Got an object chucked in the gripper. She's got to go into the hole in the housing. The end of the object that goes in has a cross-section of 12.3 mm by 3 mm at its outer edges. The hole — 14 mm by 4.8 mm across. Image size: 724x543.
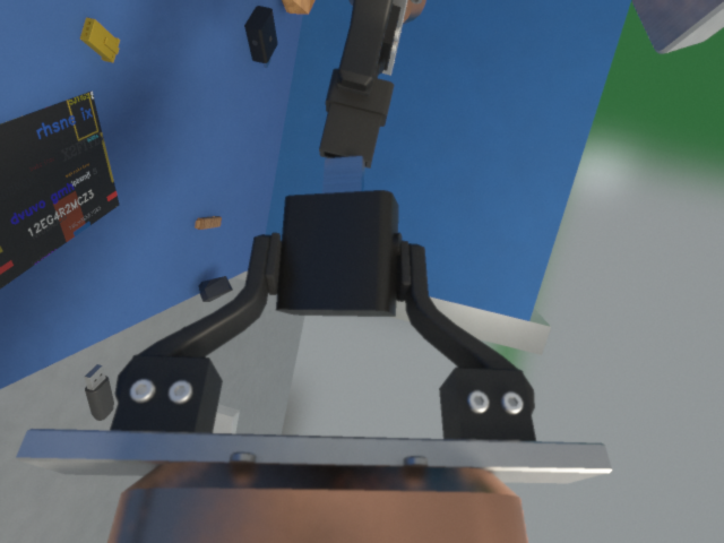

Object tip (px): (344, 159)
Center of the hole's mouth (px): (345, 158)
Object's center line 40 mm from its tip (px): (338, 286)
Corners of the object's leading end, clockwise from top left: (325, 158), (361, 155), (364, 160), (328, 162)
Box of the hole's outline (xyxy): [323, 151, 366, 166]
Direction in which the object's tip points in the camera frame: [0.04, -0.98, 0.20]
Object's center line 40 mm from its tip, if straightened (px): (315, 284)
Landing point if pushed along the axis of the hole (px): (345, 155)
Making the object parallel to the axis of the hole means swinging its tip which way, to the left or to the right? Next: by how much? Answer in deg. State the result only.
Right, 9 degrees
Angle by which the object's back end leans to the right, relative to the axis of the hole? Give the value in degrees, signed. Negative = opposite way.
9
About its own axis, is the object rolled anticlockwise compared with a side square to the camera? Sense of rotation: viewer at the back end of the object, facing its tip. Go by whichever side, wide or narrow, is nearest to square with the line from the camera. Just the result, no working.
Yes
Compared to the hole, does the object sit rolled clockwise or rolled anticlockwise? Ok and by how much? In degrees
Anticlockwise, 18 degrees
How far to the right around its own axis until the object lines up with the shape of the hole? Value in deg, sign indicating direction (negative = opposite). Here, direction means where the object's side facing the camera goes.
18
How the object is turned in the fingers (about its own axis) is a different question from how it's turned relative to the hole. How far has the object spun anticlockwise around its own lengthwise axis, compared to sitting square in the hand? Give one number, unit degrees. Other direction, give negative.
19
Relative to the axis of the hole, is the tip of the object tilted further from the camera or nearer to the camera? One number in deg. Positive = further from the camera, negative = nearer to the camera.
9
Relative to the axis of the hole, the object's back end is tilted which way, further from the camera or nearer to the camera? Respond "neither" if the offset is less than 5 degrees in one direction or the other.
Nearer
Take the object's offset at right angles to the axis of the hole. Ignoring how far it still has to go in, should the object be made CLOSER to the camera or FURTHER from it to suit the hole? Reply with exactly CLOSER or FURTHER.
FURTHER
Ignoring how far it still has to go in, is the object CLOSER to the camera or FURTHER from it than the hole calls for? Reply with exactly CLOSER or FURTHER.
CLOSER
